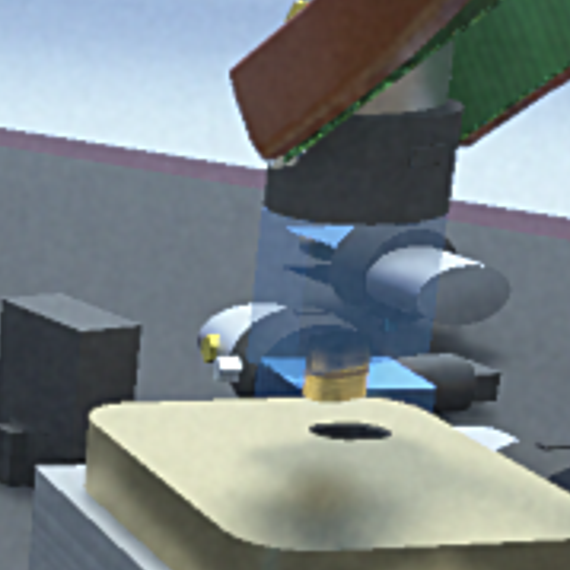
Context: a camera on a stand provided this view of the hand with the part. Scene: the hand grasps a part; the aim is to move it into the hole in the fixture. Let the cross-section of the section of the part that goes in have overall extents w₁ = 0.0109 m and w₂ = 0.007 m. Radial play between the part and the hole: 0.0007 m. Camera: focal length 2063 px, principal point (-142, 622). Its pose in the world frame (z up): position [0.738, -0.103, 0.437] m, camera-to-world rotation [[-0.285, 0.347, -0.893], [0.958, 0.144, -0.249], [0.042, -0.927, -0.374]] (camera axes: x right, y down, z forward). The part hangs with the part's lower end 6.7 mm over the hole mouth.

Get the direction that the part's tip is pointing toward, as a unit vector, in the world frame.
[-0.03, 0.01, -1.00]

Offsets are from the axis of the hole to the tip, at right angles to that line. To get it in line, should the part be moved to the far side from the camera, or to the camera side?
To the far side from the camera, 4 mm.

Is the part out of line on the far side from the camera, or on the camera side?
On the camera side, 4 mm.

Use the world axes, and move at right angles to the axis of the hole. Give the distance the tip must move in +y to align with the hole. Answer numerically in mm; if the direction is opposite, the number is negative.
3

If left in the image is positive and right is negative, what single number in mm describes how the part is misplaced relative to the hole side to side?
+3 mm

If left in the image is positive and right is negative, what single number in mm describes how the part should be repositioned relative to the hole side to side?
-3 mm

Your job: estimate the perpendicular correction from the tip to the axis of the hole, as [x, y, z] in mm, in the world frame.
[-4.5, 3.0, 0.0]

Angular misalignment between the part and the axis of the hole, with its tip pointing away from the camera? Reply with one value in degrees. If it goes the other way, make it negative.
1.7

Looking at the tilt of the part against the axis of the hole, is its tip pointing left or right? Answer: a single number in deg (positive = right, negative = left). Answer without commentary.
0.8

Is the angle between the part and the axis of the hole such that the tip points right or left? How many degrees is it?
0.8 degrees right

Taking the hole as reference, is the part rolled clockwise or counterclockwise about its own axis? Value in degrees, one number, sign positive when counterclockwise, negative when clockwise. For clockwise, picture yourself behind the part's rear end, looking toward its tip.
18.9

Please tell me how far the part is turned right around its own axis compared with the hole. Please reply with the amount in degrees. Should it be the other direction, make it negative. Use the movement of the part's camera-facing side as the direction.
18.9

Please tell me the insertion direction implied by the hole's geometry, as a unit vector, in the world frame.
[0.00, 0.00, -1.00]
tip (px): (334, 395)
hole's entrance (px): (349, 431)
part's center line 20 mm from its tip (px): (349, 268)
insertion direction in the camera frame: [-0.04, 0.93, 0.37]
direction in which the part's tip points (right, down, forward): [-0.02, 0.92, 0.40]
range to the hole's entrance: 33.8 cm
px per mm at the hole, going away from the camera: 1.7
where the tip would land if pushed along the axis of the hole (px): (328, 436)
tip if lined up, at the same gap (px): (355, 390)
